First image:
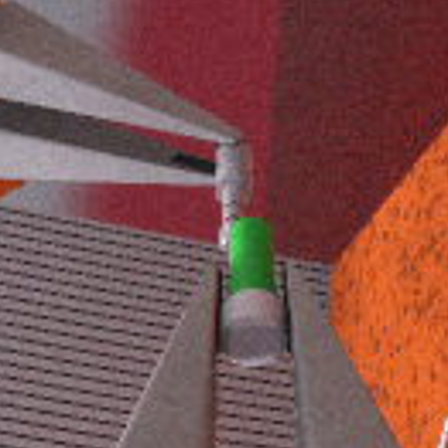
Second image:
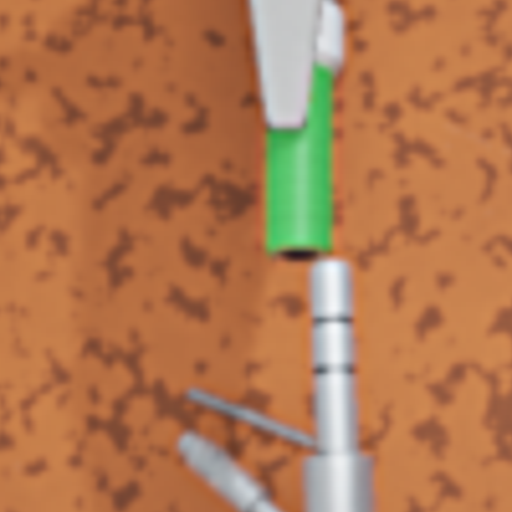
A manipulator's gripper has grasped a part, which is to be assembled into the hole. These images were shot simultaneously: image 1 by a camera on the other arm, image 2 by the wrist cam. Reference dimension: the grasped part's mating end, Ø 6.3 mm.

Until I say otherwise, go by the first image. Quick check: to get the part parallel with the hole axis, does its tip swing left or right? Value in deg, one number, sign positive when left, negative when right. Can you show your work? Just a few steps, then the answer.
Tip at [233, 246]
50 mm back along its center line: [234, 162]
If it were straight, that would be at [234, 156]
The difference has a component of 0.1 px right
At about 3.37 px/mm, that's 0.1 / 3.37 = 0.0 mm
Its rear end leans asin(0.0 / 50) = 0° that way
So: 0
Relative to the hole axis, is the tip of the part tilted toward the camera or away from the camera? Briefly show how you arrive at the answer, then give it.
Tip at [233, 246]
50 mm back along its center line: [234, 162]
If it were straight, that would be at [234, 156]
The difference has a component of 5.5 px away from the camera
At about 2.99 px/mm, that's 5.5 / 2.99 = 1.8 mm
Its rear end leans asin(1.8 / 50) = 2° that way, so its tip points toward the camera
So: toward
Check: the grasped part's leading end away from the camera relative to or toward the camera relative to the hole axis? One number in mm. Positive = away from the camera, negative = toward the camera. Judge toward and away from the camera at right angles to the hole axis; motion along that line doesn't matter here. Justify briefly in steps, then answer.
The first image: tip at [233, 246], hole at [250, 234]
The second image: tip at [330, 263], hole at [299, 254]
Let g be the gap along the axis, d the offset away from the first image's camera, and s the offset to the right in the first image
s ≈ -4.2 mm
In the first image it looks -2.8 mm out along the axis: 0.52 g - 0.85 d - 0.02 s = -2.8
In the second image it looks 1.4 mm out along the axis: 0.96 g - 0.02 d + 0.28 s = 1.4
Solving: g = 2.8 mm, d = 5.1 mm
So: +5.1
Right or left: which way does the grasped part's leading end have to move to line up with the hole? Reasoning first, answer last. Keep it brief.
Tip at [233, 246], hole at [250, 234]
Gap along the axis ≈ 2.8 mm
Pushed straight in, it lands at [233, 252]
Its miss has a component of 17.4 px left
Scale that way ≈ 4.13 px/mm
Offset = 17.4 / 4.13 = 4.2 mm
So: right
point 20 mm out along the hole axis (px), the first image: [249, 194]
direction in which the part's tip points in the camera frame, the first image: [0.01, 0.47, -0.88]
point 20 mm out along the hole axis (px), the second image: [298, 379]
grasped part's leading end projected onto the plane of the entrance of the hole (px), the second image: [330, 246]
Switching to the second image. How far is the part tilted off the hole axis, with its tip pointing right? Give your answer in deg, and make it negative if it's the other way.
-2
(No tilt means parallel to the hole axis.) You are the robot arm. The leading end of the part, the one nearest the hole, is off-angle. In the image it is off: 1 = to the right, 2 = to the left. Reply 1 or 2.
2
